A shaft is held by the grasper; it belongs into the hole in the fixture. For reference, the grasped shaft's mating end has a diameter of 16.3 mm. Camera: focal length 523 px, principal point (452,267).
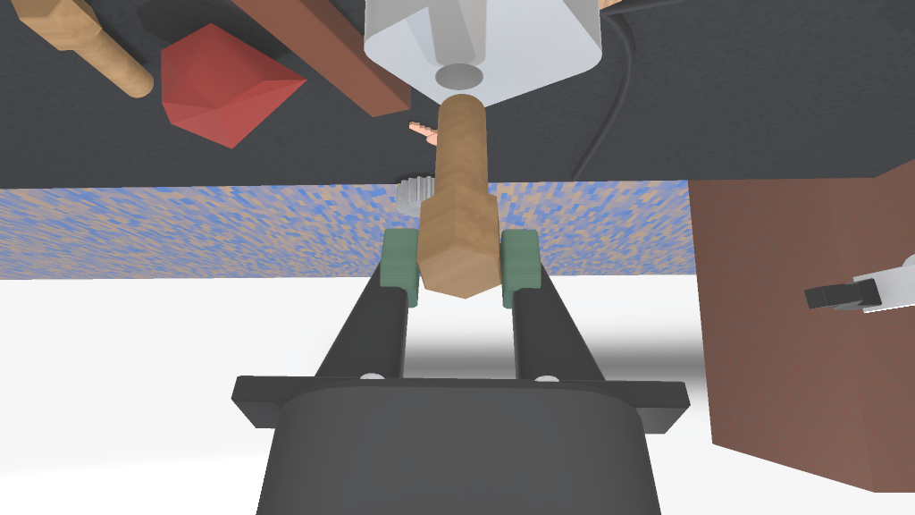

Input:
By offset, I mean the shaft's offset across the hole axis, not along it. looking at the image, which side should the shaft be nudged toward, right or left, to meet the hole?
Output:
left

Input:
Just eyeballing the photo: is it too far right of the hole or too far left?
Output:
It's too far right.

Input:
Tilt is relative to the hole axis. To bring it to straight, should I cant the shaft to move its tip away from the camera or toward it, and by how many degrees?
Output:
Tip toward the camera, 26°

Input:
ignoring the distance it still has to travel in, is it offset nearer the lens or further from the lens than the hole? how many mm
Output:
nearer the lens, 1.1 mm

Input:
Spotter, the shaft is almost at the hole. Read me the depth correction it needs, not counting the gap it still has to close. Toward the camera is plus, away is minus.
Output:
-1.1 mm
